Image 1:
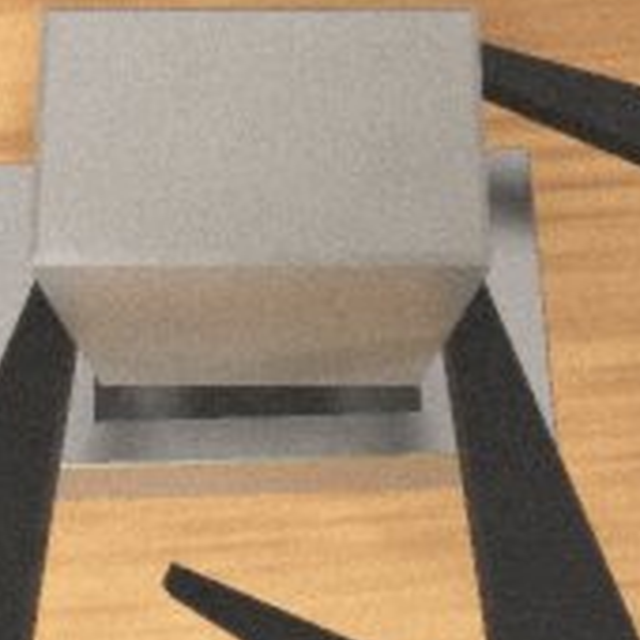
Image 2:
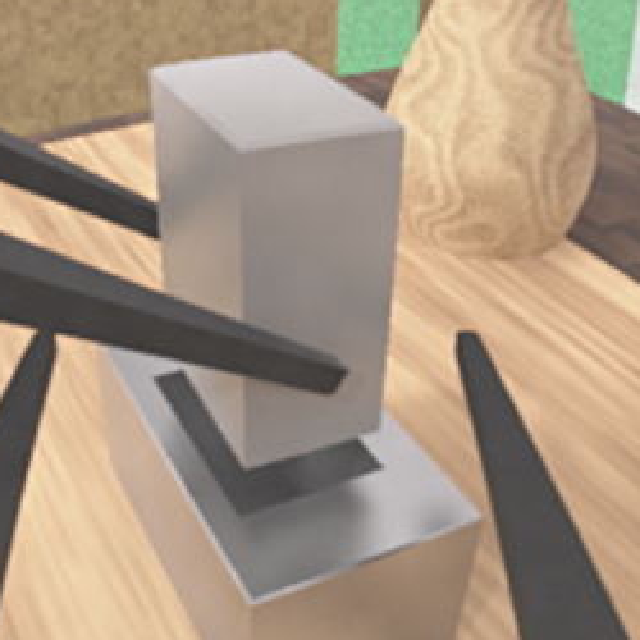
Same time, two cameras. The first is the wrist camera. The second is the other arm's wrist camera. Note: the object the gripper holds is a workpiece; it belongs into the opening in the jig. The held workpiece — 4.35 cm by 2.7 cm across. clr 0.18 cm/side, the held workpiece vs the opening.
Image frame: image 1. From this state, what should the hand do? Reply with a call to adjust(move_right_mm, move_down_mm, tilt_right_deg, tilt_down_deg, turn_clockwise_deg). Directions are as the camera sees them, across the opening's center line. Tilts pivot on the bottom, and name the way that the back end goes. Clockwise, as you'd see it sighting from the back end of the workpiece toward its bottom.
adjust(-0.7, 0.9, 0, 0, -2)

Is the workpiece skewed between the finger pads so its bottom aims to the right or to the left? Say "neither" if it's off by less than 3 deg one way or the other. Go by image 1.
neither
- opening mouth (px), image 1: [255, 314]
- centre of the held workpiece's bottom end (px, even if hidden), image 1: [259, 293]
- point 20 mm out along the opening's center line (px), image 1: [254, 277]
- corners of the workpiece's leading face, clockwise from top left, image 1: [115, 209], [404, 209], [409, 380], [109, 380]
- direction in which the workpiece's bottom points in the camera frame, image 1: [0.00, 0.28, 0.96]
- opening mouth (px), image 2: [261, 420]
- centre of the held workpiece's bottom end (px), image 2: [266, 387]
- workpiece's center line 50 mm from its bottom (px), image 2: [266, 150]
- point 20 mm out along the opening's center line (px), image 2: [260, 338]
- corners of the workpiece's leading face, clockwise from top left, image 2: [173, 347], [281, 321], [372, 432], [248, 468]
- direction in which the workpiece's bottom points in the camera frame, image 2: [0.01, 0.82, 0.57]
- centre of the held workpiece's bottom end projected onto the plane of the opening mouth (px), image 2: [266, 421]
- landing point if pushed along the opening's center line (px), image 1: [259, 308]
